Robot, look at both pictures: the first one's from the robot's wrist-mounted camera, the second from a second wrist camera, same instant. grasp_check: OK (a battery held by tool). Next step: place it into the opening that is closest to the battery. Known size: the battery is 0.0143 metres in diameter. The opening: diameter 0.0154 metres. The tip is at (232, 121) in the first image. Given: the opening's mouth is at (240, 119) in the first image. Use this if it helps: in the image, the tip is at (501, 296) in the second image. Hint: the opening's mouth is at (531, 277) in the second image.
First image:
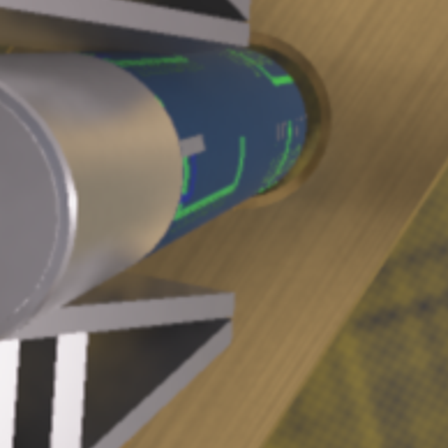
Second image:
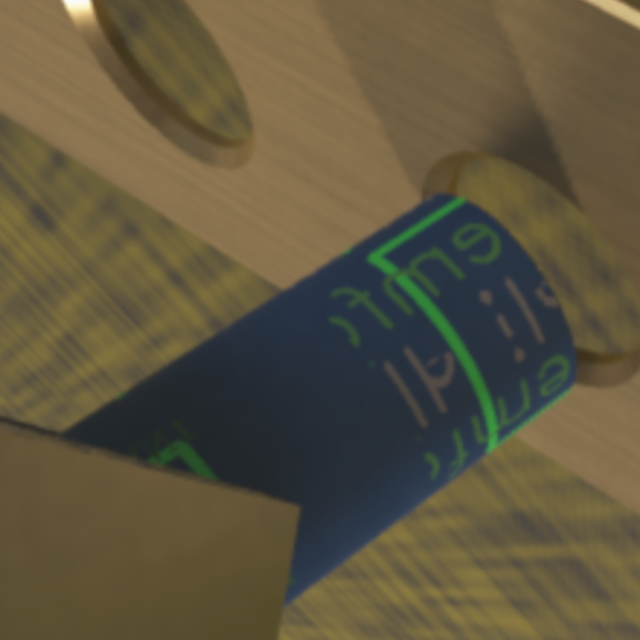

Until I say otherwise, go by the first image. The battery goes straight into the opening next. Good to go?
No. Swing the battery's back end 5.4 degrees right and 7.8 degrees up in the image, pivoting on its tip. Then push it straight in.
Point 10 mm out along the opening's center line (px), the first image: (219, 113)
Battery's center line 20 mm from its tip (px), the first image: (155, 143)
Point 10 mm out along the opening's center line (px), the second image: (426, 380)
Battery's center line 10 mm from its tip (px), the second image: (372, 386)
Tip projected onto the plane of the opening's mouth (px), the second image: (525, 273)
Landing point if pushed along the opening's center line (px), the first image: (237, 123)
